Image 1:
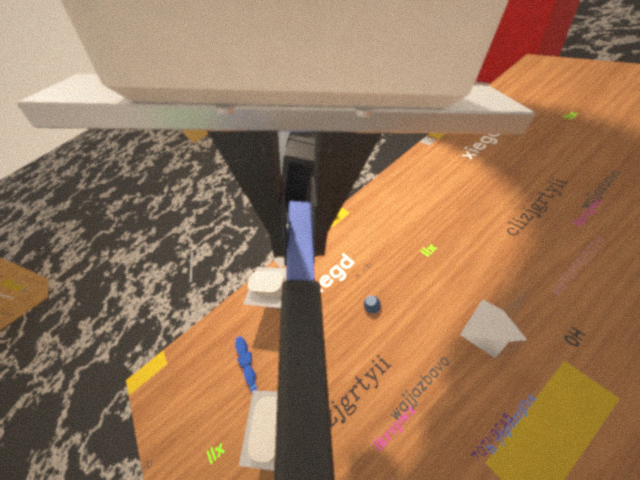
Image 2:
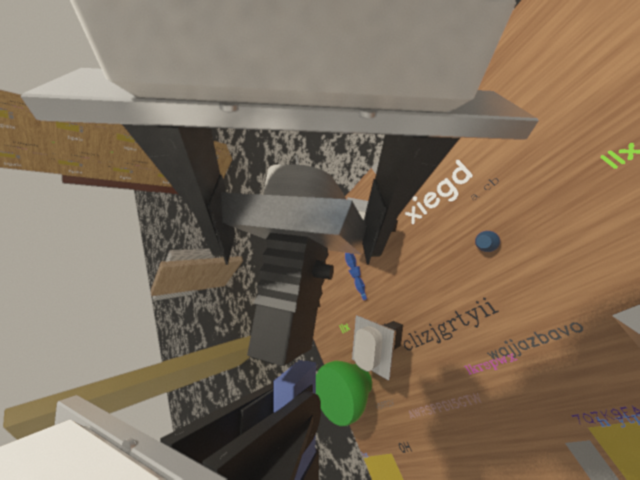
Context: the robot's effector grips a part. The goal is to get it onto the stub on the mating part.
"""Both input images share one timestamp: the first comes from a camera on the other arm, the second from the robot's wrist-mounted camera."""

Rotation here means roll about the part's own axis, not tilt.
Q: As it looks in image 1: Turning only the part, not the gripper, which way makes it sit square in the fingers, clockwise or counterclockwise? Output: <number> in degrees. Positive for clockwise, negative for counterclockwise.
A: 22

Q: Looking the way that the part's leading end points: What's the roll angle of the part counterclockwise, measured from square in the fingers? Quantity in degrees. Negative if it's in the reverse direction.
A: -22

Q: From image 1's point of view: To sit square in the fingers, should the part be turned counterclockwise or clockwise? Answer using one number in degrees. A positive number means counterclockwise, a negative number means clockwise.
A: -22

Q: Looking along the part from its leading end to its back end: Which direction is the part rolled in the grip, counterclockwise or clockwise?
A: counterclockwise
